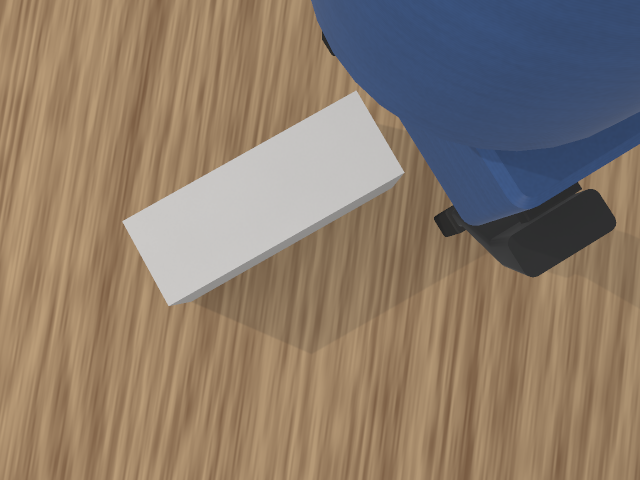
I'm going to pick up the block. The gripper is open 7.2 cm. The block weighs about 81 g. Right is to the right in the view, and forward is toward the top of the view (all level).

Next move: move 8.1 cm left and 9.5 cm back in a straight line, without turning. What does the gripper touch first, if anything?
The block
